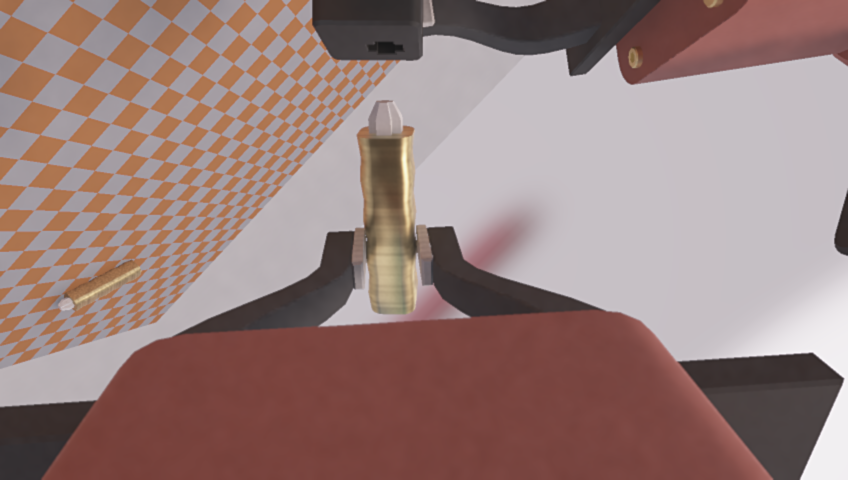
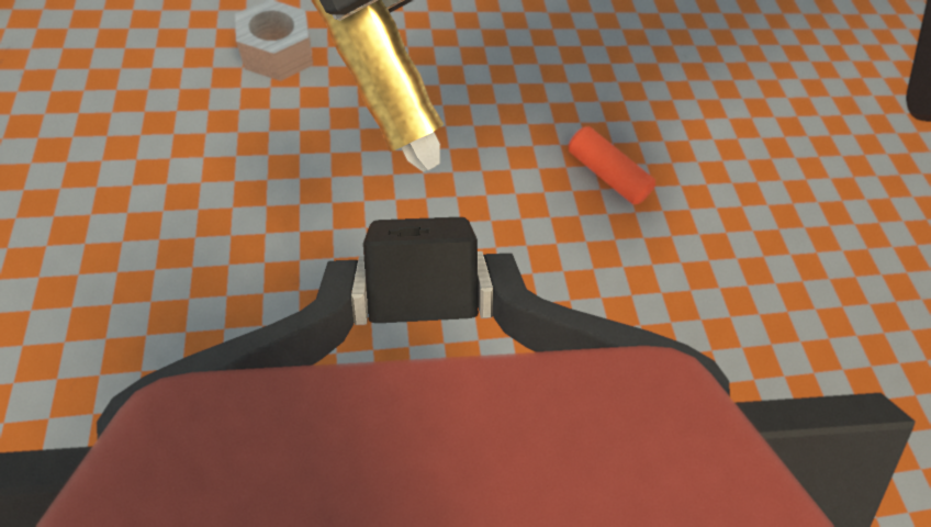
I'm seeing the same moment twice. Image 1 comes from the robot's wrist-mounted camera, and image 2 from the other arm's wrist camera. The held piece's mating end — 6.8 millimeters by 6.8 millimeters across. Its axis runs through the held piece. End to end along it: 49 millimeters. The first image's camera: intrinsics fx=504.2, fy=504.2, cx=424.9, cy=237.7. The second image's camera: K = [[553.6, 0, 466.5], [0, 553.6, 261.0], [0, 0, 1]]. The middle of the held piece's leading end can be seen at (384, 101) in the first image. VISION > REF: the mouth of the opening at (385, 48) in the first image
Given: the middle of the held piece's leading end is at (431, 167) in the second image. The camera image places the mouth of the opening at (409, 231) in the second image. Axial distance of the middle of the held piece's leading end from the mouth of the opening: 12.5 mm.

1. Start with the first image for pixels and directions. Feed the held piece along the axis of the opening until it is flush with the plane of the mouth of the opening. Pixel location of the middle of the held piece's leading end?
(385, 40)
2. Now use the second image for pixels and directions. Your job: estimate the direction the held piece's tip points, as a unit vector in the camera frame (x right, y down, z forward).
[0.43, 0.85, 0.31]
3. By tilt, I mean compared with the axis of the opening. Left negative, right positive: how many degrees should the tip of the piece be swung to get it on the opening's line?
-25°
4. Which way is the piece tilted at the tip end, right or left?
Right
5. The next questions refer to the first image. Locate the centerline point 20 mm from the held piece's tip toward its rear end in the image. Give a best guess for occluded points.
(388, 192)
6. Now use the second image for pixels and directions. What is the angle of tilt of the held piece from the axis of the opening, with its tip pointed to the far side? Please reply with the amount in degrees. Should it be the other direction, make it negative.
1
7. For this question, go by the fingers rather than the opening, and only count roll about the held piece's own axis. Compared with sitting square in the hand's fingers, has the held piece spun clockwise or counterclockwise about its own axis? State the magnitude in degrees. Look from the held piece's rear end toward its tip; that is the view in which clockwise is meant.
Counterclockwise, 8 degrees
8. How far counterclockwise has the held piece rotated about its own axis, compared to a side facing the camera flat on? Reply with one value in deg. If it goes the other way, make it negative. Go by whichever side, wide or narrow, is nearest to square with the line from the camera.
1
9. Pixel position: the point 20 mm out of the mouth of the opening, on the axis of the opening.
(403, 127)
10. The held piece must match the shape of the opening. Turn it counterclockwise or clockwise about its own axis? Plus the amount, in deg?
Clockwise, 3 degrees
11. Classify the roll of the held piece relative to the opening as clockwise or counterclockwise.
Counterclockwise
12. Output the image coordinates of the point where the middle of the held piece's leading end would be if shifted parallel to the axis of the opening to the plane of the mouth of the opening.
(433, 230)
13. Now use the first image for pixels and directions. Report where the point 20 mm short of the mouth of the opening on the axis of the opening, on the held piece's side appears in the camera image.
(384, 141)
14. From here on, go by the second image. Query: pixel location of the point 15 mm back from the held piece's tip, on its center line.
(394, 93)
